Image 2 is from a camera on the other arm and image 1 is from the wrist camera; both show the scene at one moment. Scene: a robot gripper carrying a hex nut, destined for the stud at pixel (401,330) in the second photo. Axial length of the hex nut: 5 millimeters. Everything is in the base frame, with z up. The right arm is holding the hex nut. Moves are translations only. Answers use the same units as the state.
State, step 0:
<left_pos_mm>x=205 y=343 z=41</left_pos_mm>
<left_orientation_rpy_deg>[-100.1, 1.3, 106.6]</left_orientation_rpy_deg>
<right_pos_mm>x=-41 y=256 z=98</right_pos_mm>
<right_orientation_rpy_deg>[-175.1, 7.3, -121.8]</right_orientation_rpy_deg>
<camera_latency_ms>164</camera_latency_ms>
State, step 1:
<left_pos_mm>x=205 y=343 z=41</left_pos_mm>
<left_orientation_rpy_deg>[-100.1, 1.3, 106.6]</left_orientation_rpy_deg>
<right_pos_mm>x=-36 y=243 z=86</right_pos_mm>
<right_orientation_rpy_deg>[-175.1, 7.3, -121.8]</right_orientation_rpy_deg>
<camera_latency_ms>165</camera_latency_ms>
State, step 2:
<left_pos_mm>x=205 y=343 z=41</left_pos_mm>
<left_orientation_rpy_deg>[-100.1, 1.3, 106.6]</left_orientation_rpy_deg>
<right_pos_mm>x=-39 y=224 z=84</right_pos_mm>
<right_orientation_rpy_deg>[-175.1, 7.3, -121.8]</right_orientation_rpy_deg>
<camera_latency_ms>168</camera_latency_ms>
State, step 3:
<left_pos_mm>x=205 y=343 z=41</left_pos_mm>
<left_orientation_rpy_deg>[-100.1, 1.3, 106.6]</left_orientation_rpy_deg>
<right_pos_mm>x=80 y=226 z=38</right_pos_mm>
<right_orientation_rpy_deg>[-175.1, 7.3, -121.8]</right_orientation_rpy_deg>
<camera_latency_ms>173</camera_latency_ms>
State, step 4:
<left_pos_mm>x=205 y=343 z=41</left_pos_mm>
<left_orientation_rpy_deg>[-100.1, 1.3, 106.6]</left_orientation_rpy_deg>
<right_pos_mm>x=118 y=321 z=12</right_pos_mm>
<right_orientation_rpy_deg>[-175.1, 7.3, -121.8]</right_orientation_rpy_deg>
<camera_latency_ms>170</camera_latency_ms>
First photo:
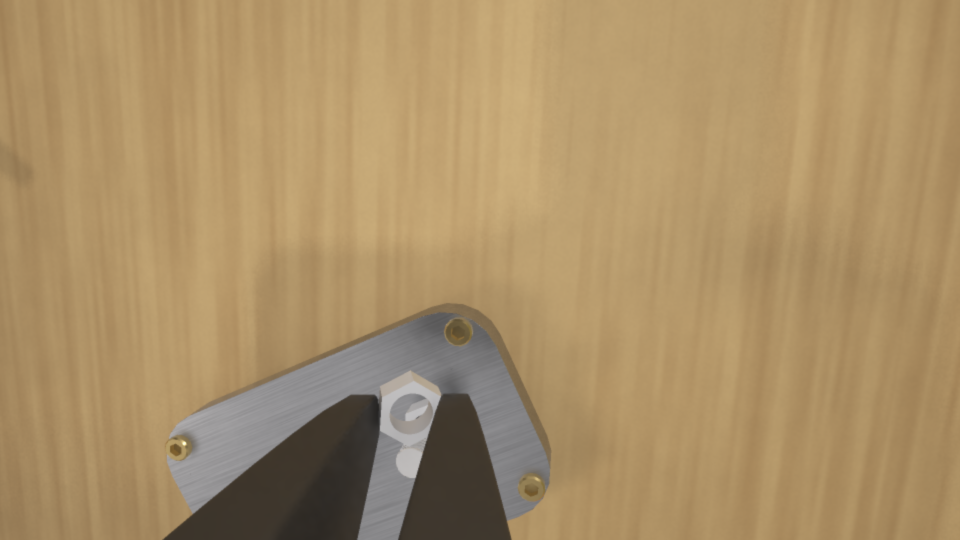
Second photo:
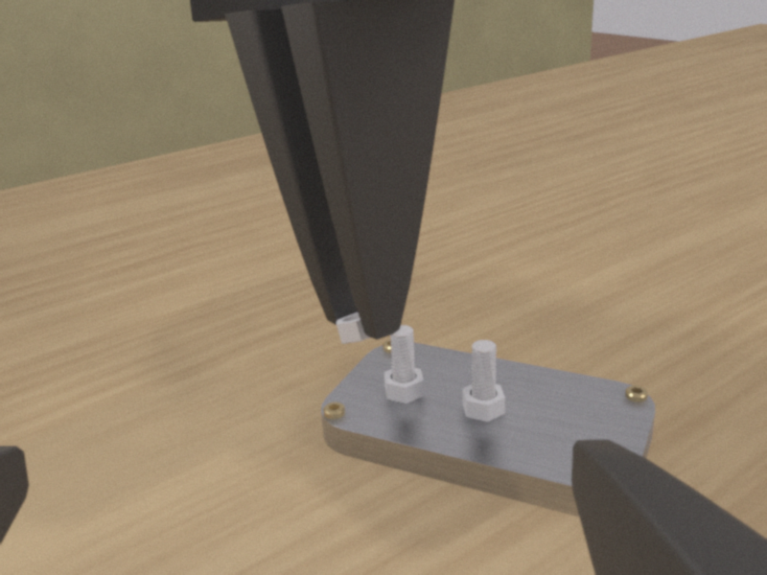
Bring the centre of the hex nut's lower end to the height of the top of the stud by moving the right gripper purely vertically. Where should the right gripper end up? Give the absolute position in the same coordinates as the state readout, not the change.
x=118 y=321 z=9
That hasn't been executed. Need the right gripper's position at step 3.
x=80 y=226 z=38
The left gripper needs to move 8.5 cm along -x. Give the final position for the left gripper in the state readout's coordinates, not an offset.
x=120 y=343 z=41
